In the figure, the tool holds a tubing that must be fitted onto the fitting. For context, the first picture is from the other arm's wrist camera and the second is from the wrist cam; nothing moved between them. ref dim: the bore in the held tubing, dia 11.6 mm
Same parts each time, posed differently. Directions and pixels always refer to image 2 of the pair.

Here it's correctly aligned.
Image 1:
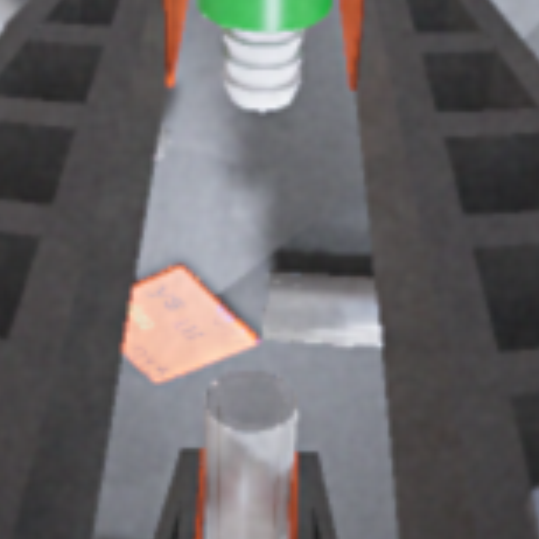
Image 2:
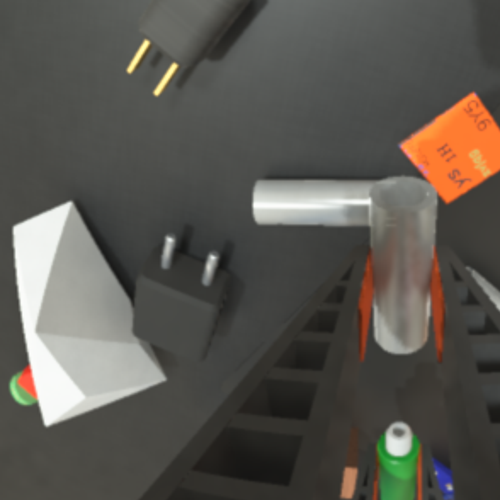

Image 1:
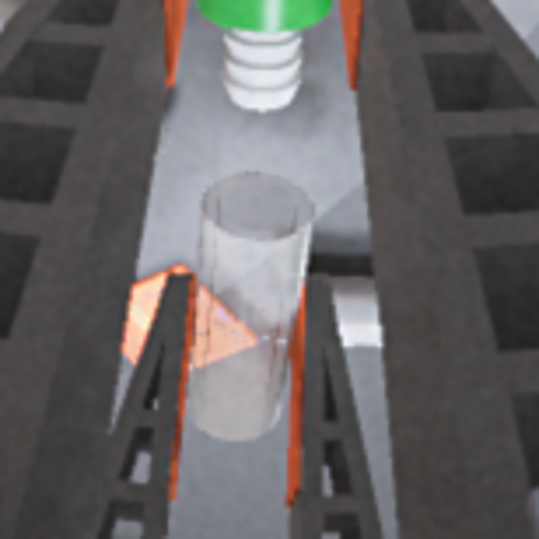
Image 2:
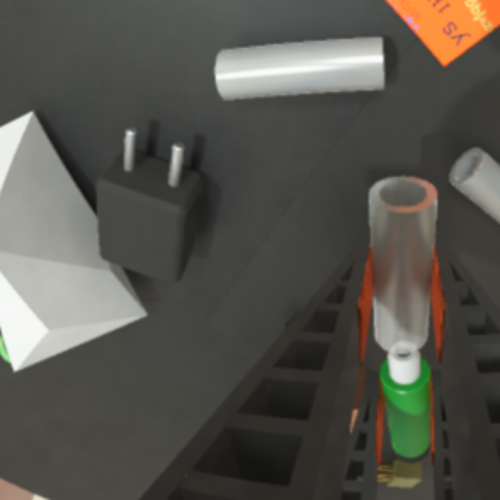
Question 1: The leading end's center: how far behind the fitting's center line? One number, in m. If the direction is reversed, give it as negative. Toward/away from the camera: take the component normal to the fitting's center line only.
-0.004

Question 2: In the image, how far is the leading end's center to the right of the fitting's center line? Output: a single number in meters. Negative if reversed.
0.000

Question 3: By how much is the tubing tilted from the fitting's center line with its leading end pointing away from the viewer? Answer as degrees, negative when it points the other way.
-5.0

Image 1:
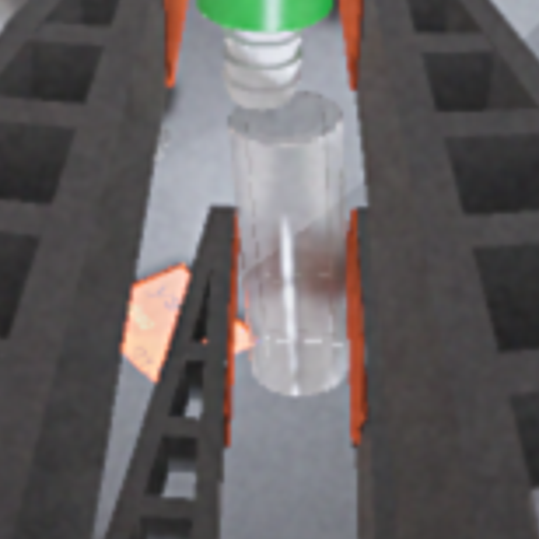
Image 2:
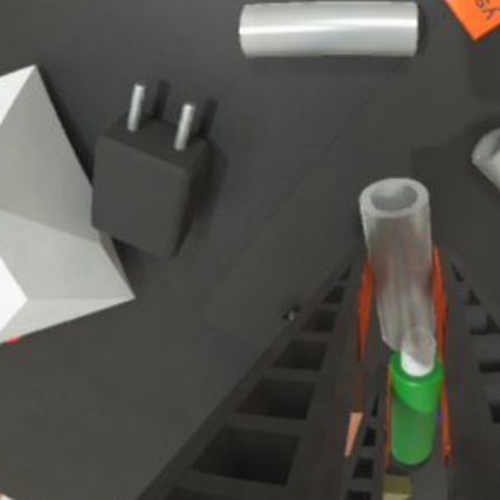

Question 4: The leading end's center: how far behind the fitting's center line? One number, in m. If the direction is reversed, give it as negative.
0.000

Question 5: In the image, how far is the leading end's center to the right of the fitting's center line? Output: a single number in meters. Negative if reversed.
-0.003

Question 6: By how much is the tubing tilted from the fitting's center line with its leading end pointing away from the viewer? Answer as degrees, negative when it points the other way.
0.5

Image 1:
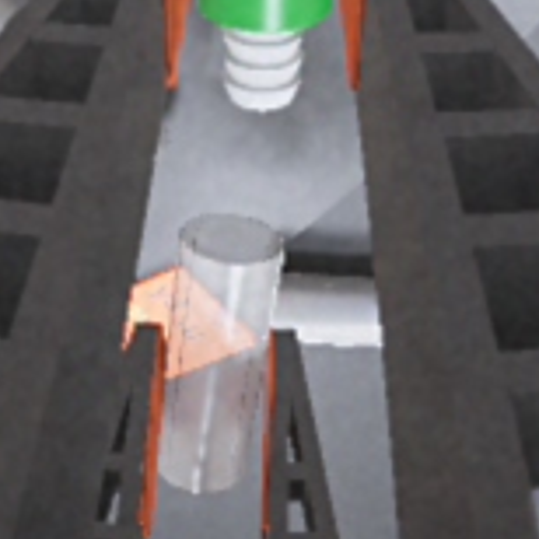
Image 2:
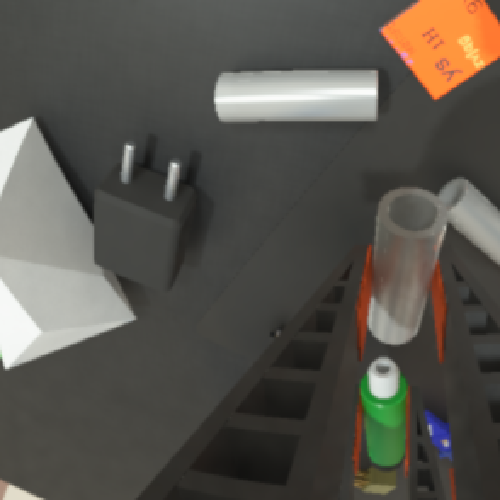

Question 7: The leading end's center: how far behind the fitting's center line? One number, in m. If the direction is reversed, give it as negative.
0.001

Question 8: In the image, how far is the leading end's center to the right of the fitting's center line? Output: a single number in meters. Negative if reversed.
0.004

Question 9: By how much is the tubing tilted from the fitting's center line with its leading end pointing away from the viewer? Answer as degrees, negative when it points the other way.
7.7
